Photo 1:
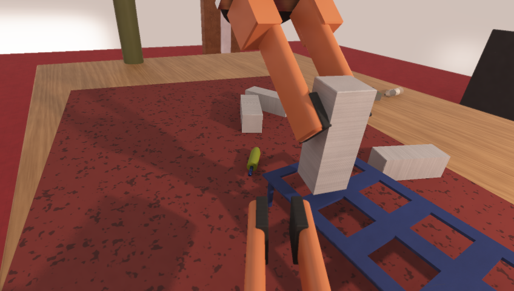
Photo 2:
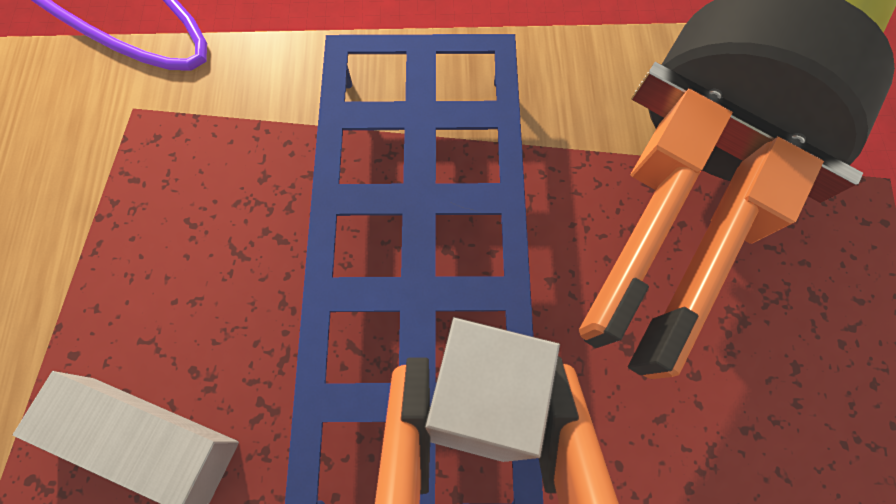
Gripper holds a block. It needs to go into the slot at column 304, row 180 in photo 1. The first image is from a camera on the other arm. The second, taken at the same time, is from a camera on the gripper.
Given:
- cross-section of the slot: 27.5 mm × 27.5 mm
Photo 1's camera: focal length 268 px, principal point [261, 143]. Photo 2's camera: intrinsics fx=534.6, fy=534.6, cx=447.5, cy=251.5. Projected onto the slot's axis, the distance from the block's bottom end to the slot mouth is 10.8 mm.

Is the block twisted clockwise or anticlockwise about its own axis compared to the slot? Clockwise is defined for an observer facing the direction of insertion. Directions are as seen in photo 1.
Clockwise

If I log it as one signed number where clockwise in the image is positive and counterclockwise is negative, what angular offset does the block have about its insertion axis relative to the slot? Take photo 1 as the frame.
14.5°

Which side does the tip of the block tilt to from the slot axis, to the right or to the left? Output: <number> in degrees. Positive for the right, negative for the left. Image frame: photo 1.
-1.3

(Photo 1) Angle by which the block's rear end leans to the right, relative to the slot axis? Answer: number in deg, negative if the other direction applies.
+1.3

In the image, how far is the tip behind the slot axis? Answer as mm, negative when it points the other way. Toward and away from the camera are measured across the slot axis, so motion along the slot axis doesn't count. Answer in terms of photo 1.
-11

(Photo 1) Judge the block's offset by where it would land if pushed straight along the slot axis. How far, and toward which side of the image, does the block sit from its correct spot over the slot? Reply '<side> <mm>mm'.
right 11mm

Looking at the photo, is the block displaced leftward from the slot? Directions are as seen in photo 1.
No

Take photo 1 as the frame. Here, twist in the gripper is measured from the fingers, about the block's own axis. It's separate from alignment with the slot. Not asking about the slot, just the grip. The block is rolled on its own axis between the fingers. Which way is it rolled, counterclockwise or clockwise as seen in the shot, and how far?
Clockwise, 14.5°

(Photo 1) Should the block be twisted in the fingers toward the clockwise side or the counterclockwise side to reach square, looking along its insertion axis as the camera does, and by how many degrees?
the counterclockwise side, 14.5 degrees

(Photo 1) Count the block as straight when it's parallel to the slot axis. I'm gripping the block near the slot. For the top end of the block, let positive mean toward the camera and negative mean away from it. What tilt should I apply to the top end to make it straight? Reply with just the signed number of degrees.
-2.4
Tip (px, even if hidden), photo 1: [320, 180]
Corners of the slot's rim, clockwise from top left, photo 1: [279, 176], [306, 167], [330, 185], [302, 196]
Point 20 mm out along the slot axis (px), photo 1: [308, 158]
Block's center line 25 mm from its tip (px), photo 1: [328, 151]
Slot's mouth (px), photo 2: [473, 461]
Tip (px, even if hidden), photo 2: [475, 414]
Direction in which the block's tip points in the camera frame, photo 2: [-0.02, 0.38, 0.93]
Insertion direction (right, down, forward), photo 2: [0.00, 0.33, 0.94]
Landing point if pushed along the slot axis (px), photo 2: [473, 415]
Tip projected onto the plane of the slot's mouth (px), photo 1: [318, 192]
